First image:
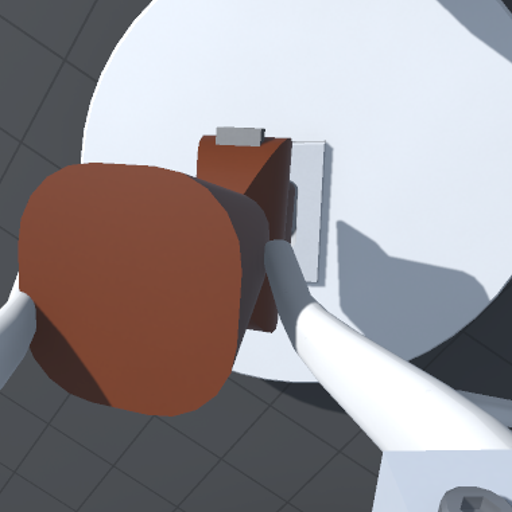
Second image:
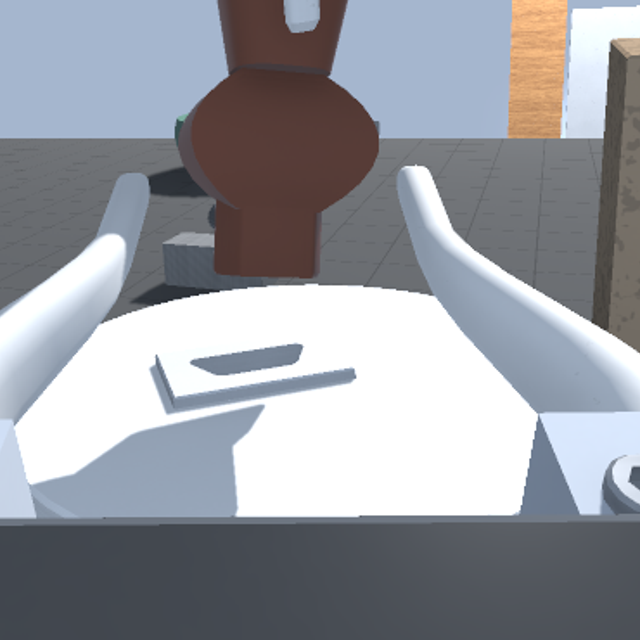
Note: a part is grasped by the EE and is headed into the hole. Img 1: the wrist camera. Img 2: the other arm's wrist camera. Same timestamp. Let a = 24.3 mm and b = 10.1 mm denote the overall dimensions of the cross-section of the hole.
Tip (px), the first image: (276, 216)
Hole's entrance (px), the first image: (276, 215)
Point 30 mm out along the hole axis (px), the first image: (273, 256)
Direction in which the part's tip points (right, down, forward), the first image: [0.44, -0.24, 0.87]
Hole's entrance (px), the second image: (251, 360)
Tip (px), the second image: (271, 276)
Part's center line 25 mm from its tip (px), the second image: (276, 150)
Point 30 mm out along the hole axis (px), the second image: (243, 217)
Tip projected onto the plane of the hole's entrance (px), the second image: (275, 356)
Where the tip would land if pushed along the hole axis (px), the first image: (277, 196)
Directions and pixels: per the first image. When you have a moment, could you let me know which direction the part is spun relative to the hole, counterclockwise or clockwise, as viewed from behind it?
Clockwise
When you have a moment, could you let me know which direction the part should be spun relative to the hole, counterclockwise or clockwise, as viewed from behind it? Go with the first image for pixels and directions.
Counterclockwise
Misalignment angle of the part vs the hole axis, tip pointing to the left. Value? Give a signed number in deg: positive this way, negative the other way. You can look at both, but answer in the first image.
-14
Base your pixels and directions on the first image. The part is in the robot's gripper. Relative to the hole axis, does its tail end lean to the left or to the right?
Left
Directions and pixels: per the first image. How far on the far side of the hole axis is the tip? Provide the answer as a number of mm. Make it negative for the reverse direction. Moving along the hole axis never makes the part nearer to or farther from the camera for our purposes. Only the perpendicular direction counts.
-5.0
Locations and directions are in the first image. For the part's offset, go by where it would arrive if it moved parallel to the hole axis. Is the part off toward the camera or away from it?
toward
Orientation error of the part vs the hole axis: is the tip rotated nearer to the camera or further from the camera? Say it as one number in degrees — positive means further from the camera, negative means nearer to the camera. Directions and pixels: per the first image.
8
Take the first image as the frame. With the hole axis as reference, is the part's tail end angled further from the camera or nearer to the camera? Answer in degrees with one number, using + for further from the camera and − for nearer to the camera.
-8
